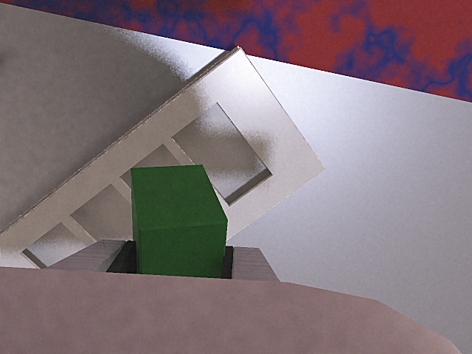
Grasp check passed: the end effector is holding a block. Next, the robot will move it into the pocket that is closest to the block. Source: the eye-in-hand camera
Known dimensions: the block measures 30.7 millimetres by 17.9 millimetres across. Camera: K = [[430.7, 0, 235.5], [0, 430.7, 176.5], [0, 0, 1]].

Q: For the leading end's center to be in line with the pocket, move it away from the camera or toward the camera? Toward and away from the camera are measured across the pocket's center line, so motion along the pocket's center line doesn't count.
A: away
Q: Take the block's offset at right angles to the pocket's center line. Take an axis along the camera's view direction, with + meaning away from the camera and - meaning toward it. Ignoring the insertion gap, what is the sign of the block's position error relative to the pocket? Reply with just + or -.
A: -
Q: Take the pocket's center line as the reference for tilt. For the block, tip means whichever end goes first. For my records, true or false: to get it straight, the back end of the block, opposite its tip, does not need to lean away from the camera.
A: True
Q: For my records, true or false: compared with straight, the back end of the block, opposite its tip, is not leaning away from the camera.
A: False
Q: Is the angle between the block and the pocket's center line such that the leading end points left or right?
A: left
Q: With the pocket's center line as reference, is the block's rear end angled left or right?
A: right
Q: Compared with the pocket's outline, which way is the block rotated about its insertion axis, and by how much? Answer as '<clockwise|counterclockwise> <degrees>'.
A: clockwise 40
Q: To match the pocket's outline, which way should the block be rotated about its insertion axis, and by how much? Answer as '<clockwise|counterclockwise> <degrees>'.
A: counterclockwise 40
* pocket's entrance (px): x=171, y=195
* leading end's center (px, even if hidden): x=166, y=216
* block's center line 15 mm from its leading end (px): x=174, y=251
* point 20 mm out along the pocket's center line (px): x=169, y=221
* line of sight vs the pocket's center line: 23 degrees
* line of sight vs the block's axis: 34 degrees
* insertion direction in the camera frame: [-0.11, -0.35, 0.93]
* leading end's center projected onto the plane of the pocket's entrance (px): x=169, y=177
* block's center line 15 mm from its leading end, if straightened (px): x=164, y=244
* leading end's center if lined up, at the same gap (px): x=168, y=238
